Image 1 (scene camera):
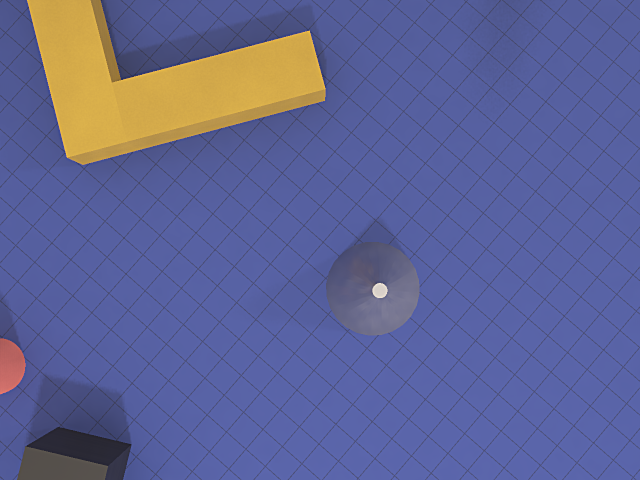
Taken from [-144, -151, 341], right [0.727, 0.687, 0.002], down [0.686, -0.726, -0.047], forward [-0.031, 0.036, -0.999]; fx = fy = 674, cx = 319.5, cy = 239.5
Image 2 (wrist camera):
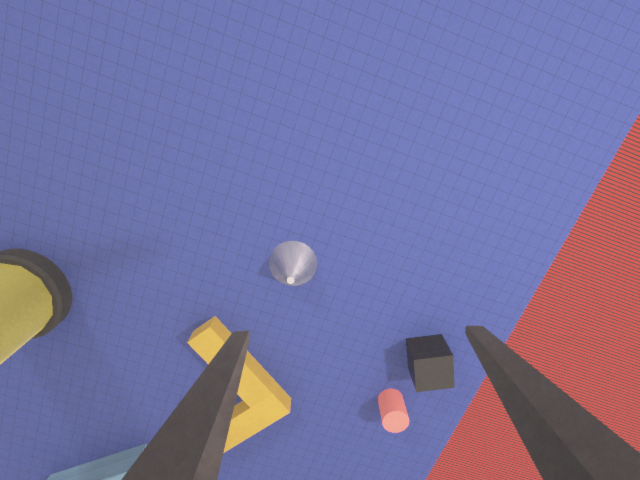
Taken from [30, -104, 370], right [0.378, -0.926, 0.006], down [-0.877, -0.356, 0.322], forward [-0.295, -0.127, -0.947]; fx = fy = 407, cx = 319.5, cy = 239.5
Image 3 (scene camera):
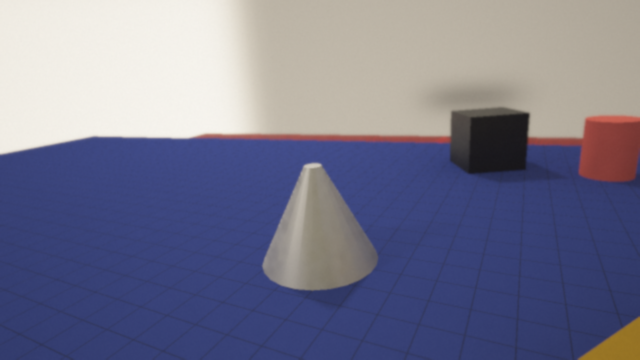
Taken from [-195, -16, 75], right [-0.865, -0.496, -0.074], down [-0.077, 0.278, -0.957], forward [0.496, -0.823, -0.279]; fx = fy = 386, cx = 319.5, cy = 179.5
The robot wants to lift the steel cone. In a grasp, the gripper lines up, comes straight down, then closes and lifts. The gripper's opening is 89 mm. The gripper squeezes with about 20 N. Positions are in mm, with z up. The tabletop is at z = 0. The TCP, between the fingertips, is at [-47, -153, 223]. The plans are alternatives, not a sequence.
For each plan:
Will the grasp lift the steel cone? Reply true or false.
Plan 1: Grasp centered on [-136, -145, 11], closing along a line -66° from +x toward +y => false
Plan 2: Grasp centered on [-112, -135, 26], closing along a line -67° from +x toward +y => false
